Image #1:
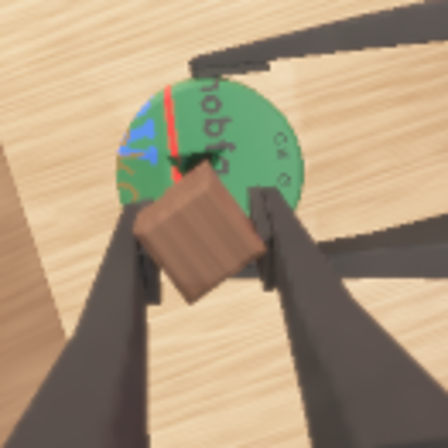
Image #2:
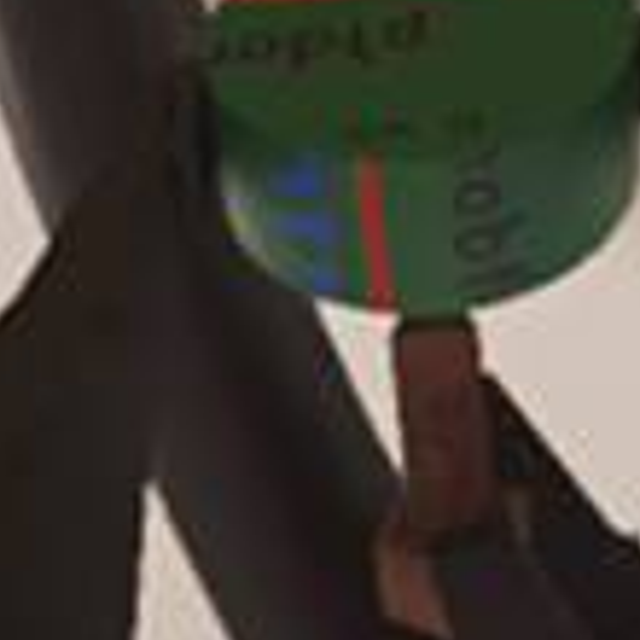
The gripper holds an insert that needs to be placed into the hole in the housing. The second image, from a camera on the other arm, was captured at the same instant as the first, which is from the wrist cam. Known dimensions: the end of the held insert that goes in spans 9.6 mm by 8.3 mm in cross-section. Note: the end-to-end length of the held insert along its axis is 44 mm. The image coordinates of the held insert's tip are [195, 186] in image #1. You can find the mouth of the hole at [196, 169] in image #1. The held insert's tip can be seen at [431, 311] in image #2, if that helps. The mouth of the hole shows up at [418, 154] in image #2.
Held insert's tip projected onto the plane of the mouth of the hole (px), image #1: [193, 169]

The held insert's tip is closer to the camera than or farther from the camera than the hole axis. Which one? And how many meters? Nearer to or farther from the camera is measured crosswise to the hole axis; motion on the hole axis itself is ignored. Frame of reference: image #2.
Farther, 0.0005 m
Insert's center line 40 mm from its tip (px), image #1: [199, 236]
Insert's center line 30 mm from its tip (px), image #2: [451, 509]
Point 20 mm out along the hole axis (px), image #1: [198, 186]
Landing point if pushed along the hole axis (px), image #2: [416, 151]

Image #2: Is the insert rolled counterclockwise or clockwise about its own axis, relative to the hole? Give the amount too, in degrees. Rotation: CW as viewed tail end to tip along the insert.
Counterclockwise, 30 deg
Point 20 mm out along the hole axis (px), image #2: [432, 308]

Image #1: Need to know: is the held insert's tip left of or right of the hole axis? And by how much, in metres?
Left, 0.0005 m
